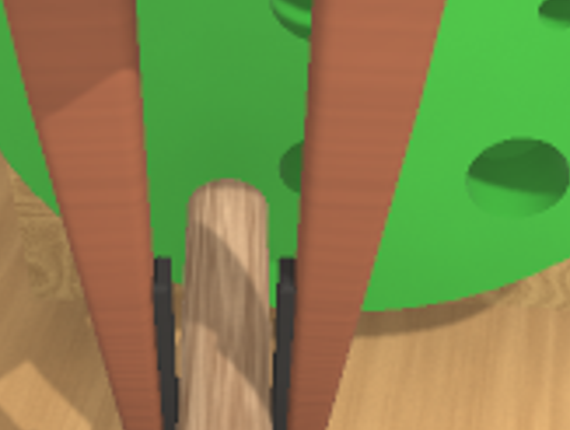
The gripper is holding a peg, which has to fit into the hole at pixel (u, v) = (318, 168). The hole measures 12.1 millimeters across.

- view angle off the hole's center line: 39°
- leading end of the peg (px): (227, 209)
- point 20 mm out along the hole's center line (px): (324, 254)
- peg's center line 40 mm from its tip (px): (224, 419)
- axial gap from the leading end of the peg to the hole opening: 11 mm
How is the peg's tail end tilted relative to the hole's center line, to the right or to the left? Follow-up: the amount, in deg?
0°
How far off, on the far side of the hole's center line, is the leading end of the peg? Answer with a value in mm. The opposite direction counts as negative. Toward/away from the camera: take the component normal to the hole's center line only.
-2
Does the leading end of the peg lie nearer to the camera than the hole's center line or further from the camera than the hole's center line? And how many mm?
nearer, 2 mm
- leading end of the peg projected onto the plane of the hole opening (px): (227, 162)
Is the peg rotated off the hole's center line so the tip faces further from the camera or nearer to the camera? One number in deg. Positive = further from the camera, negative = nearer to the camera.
0
